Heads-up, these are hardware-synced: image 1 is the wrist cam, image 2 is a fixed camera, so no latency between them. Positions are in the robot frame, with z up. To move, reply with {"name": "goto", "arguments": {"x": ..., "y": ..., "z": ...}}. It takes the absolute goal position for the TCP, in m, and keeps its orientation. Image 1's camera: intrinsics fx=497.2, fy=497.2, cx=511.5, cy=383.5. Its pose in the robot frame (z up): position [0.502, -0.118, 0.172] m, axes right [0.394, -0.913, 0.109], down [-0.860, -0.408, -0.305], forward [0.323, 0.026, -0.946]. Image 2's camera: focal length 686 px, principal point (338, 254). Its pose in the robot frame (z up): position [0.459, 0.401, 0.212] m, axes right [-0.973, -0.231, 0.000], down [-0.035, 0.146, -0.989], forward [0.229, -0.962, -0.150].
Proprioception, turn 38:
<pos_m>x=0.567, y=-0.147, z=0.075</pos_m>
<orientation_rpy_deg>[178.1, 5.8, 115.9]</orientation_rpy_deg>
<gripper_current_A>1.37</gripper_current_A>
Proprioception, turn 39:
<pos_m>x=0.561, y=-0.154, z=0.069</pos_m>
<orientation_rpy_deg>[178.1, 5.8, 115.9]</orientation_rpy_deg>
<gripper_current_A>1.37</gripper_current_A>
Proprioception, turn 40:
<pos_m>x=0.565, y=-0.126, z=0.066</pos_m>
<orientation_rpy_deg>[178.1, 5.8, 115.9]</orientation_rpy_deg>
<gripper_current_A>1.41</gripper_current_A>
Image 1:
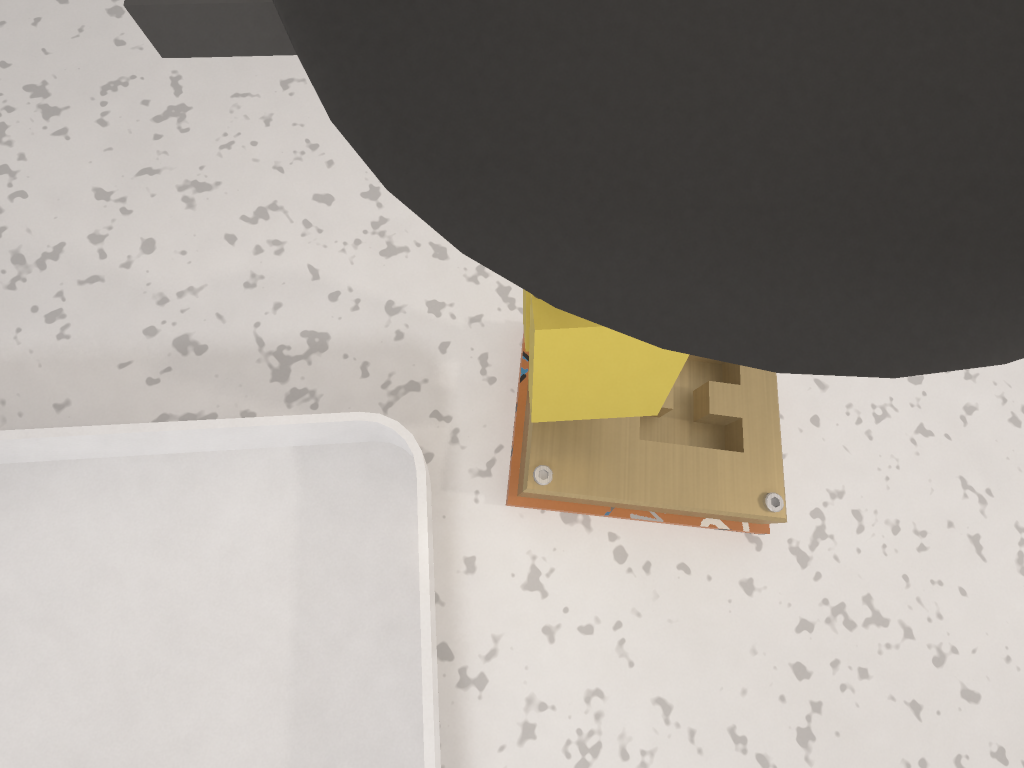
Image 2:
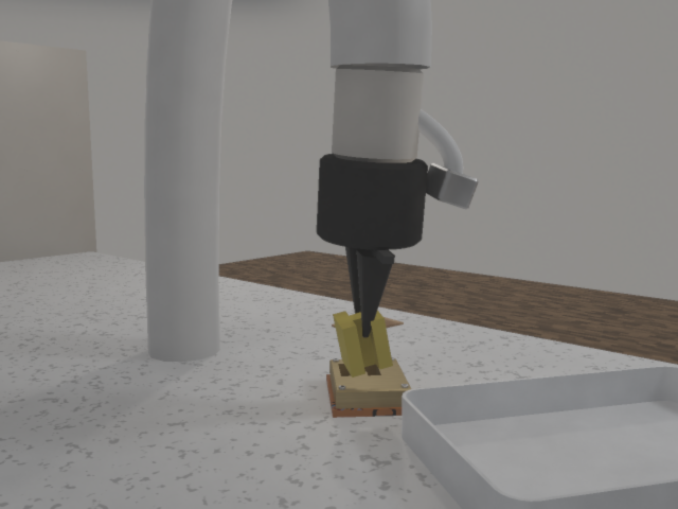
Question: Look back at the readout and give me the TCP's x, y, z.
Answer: x=0.565, y=-0.126, z=0.066
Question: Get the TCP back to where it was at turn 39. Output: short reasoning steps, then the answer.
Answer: Now at x=0.565, y=-0.126, z=0.066
Move by x=-0.004, y=-0.028, z=0.003
x: 0.565 - 0.004 = 0.561
y: -0.126 - 0.028 = -0.154
z: 0.066 + 0.003 = 0.069
=> {"name": "goto", "arguments": {"x": 0.561, "y": -0.154, "z": 0.069}}
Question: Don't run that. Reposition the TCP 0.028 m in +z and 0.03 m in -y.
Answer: {"name": "goto", "arguments": {"x": 0.565, "y": -0.156, "z": 0.094}}
